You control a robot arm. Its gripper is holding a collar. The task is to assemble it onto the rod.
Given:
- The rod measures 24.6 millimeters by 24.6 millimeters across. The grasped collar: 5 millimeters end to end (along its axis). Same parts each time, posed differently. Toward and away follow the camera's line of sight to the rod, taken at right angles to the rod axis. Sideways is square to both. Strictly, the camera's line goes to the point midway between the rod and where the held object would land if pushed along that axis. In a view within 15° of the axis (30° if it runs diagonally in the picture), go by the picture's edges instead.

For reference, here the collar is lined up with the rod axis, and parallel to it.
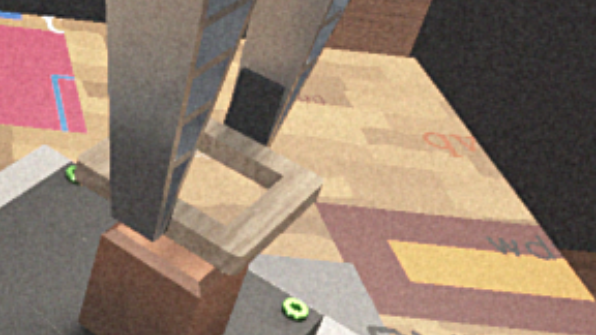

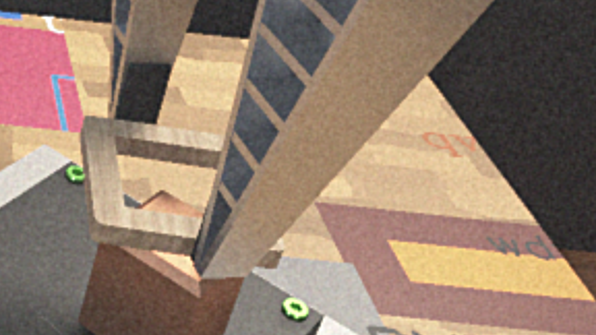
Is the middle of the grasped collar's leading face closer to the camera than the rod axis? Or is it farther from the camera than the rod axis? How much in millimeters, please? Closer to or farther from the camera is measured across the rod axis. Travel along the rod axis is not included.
farther, 2.9 mm
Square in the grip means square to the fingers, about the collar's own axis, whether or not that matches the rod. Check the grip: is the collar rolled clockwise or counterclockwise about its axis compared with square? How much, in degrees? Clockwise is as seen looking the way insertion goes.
clockwise, 15 degrees
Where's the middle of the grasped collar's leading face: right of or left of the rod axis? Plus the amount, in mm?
left, 4.2 mm
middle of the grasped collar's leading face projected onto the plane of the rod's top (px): (164, 219)

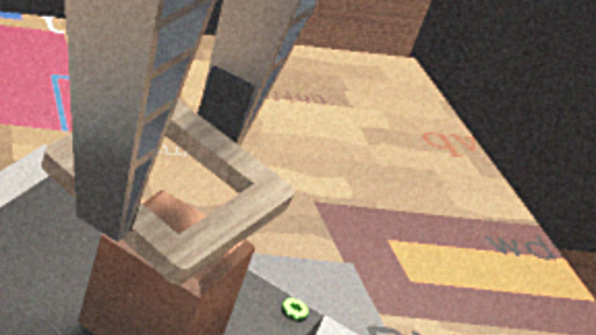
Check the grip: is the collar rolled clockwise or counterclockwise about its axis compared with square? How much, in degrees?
clockwise, 6 degrees
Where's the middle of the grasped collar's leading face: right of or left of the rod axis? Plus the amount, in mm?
left, 6.4 mm
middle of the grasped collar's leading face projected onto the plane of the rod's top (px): (151, 227)

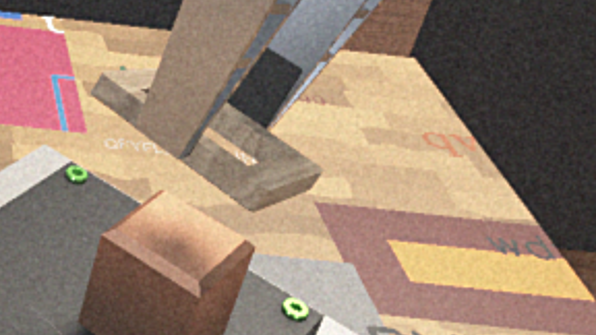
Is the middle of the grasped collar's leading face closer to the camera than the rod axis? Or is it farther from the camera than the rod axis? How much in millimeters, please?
closer, 4.3 mm
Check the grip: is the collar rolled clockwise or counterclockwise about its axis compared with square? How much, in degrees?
0 degrees
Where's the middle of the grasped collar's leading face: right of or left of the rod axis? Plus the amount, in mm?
left, 1.4 mm
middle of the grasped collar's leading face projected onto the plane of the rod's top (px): (170, 243)

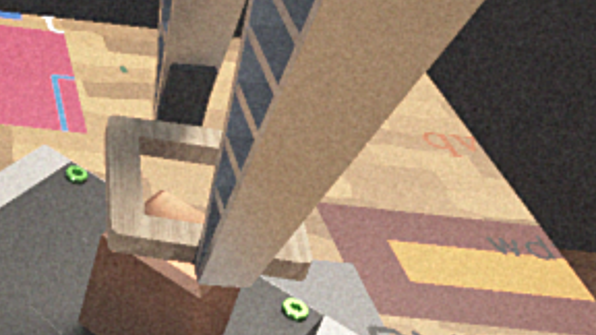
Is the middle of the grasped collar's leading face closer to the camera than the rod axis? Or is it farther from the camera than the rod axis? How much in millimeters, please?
closer, 3.1 mm
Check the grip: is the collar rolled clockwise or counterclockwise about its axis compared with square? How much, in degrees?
clockwise, 7 degrees
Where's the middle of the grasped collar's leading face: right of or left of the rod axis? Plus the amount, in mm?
right, 1.2 mm
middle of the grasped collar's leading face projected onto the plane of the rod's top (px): (183, 243)

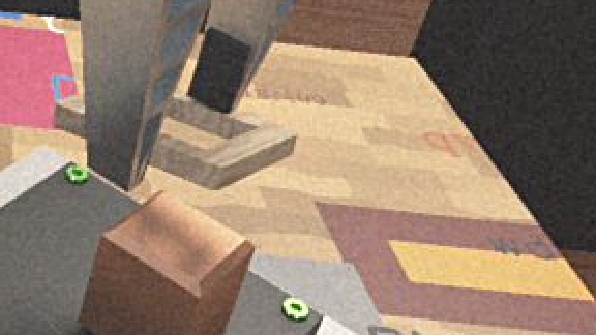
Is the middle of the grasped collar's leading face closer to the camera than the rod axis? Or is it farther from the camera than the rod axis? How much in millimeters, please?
farther, 3.2 mm
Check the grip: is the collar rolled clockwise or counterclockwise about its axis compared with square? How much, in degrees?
counterclockwise, 1 degree
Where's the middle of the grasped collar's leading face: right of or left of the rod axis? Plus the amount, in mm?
left, 7.4 mm
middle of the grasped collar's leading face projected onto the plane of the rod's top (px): (150, 213)

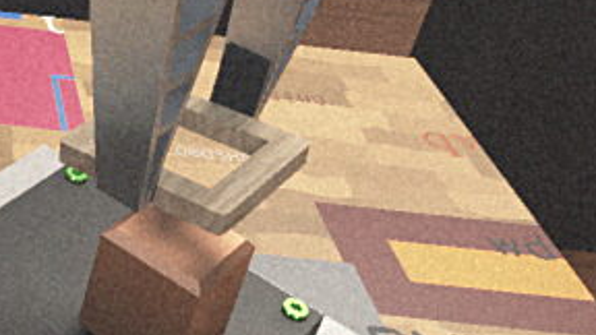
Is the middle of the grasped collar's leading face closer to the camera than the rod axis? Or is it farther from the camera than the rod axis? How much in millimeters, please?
farther, 1.9 mm
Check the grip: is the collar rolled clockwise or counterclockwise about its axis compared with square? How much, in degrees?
0 degrees
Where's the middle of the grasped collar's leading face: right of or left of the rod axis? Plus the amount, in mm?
left, 4.2 mm
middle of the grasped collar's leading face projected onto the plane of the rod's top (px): (163, 222)

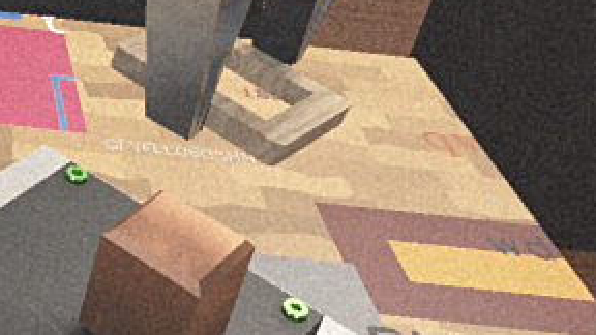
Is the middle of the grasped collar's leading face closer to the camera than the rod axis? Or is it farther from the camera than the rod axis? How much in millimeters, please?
farther, 8.8 mm
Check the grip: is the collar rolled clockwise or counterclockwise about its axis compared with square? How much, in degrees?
0 degrees
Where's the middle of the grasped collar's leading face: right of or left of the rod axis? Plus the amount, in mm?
right, 0.3 mm
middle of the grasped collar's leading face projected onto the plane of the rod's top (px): (189, 211)
